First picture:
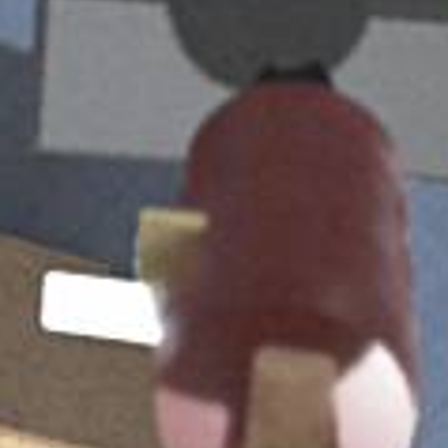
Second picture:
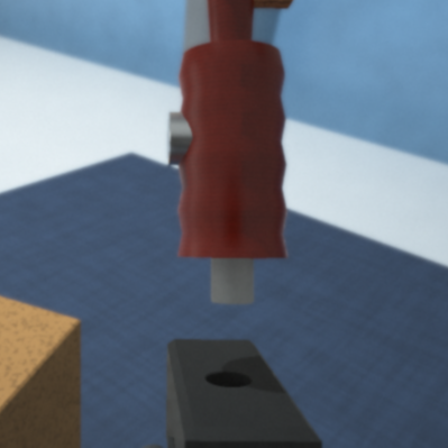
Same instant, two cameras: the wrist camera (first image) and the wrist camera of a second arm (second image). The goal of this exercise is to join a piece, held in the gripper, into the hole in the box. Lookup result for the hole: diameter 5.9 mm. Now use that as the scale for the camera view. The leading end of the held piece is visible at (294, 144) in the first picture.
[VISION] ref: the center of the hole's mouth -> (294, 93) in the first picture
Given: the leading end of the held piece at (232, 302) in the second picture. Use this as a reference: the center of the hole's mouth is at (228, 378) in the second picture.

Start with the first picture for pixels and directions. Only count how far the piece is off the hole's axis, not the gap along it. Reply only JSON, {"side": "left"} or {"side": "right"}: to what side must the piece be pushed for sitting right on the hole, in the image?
{"side": "right"}
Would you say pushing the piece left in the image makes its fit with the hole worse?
Yes
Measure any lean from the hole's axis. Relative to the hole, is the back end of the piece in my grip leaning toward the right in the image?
No
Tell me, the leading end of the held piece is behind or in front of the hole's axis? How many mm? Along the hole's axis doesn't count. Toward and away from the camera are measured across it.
in front, 1 mm
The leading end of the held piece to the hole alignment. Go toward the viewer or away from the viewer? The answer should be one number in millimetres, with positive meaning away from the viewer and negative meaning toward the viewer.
1
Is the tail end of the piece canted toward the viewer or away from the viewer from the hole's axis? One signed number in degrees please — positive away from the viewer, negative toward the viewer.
-2
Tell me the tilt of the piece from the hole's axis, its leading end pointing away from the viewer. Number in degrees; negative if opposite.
2
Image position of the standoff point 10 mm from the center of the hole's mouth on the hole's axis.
(307, 153)
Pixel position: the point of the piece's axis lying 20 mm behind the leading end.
(288, 288)
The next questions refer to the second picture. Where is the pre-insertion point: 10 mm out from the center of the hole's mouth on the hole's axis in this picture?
(229, 302)
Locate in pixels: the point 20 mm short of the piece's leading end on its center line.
(231, 153)
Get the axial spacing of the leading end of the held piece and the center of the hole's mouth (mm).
10 mm
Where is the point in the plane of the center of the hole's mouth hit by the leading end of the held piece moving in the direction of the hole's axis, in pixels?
(231, 376)
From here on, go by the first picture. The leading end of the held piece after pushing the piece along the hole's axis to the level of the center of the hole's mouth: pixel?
(282, 85)
